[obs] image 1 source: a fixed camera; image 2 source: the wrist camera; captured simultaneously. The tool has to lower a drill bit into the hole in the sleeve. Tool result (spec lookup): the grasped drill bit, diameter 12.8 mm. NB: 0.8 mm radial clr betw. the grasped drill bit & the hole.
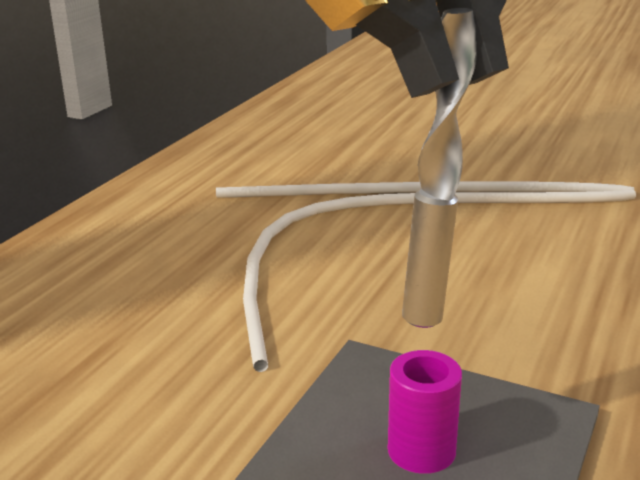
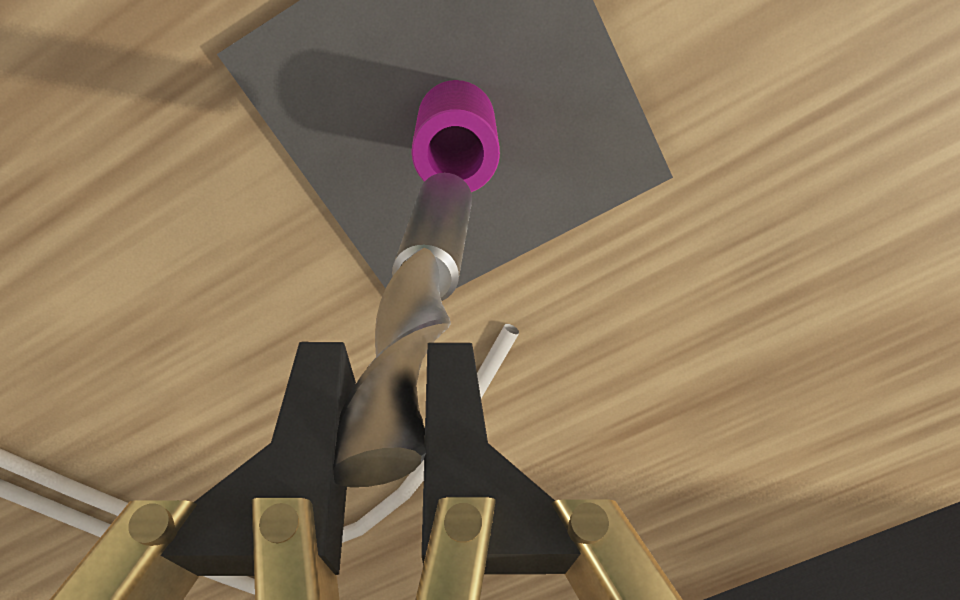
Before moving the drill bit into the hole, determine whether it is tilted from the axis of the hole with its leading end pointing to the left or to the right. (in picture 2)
right
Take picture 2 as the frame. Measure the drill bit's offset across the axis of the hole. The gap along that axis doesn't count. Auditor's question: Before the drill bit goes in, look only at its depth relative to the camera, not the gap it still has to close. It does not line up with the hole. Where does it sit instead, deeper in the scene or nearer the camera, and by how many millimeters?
Deeper in the scene, 5.8 mm
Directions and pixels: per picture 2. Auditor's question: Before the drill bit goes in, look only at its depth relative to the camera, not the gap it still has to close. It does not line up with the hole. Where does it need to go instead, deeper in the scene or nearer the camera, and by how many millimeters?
Nearer the camera, 5.8 mm
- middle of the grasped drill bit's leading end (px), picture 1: (421, 319)
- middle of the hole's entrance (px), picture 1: (426, 369)
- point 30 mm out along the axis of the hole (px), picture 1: (430, 287)
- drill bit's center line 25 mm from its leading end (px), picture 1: (430, 246)
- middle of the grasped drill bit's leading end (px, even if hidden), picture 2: (445, 196)
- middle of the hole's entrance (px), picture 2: (455, 153)
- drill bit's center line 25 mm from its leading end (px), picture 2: (434, 239)
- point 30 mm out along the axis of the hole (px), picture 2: (454, 197)
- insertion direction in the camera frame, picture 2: [-0.02, -0.49, 0.87]
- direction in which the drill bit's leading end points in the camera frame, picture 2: [0.05, -0.49, 0.87]
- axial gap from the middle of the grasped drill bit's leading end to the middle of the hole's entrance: 14.8 mm
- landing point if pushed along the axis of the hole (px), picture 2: (446, 175)
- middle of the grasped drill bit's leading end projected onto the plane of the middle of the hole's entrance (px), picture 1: (419, 358)
